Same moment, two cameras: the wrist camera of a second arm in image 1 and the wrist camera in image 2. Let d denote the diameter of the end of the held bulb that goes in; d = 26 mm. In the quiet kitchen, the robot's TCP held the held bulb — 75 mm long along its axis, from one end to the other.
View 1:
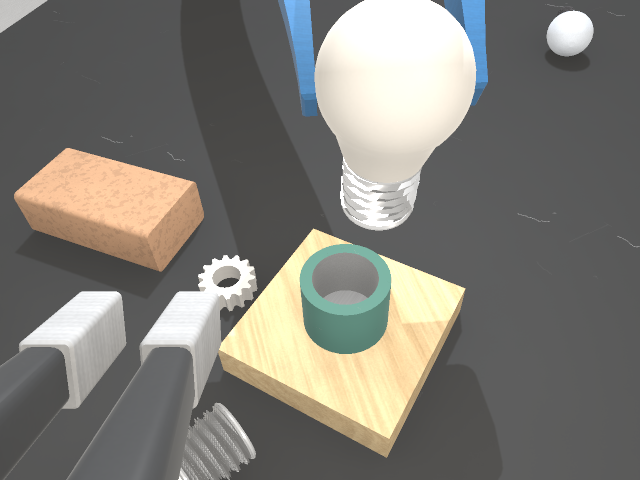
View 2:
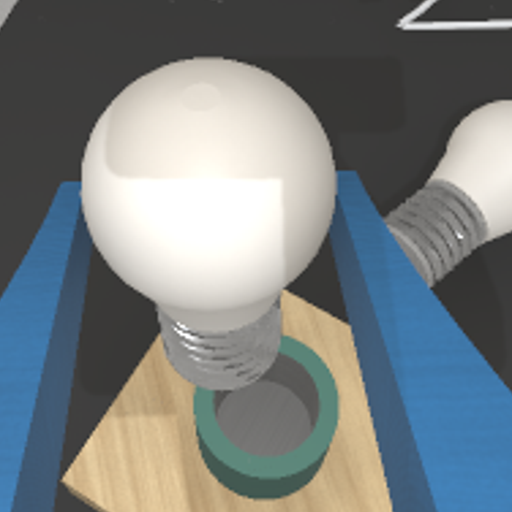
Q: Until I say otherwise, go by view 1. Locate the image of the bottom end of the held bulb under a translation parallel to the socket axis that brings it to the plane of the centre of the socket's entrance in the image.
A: (372, 279)
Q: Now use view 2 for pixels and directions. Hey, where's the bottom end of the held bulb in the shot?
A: (222, 338)
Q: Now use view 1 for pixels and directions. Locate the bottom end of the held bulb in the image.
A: (376, 202)
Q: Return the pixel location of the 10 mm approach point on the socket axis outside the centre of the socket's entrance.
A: (345, 261)
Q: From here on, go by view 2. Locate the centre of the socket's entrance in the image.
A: (266, 401)
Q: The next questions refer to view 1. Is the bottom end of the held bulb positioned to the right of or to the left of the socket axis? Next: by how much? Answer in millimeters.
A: 11 mm right
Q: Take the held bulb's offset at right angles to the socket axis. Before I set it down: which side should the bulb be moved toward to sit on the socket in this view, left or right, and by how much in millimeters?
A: Left, 11 millimeters
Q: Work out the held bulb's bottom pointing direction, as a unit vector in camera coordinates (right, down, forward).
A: [0.00, 0.56, 0.83]
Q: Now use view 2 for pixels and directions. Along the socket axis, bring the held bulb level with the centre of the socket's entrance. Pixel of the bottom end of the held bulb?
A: (223, 396)
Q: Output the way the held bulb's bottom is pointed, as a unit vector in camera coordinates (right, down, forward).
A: [0.06, 0.66, 0.75]
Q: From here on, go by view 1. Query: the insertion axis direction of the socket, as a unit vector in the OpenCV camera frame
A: [0.04, 0.68, 0.73]
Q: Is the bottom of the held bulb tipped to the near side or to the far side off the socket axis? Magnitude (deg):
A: 8° to the far side
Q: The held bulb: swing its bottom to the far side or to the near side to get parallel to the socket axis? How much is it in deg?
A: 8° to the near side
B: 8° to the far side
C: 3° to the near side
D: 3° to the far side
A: A
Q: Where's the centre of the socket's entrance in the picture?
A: (345, 277)
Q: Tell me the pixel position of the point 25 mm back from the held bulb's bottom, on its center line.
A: (383, 153)
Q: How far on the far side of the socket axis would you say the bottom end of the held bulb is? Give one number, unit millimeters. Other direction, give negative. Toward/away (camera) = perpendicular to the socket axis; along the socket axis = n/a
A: -1
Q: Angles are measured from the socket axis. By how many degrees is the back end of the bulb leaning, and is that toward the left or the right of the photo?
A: 3°, toward the right.
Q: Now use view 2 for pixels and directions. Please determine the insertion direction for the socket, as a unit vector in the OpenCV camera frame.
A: [0.02, 0.54, 0.84]
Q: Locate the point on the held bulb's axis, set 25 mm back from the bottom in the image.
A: (216, 275)
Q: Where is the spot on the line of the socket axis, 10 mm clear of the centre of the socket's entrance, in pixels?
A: (267, 390)
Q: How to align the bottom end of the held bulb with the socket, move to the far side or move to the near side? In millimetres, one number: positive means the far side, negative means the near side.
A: -1
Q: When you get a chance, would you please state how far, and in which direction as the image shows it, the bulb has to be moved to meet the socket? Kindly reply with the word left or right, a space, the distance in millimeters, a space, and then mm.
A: right 11 mm
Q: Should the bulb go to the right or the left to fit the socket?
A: It should go to the right.
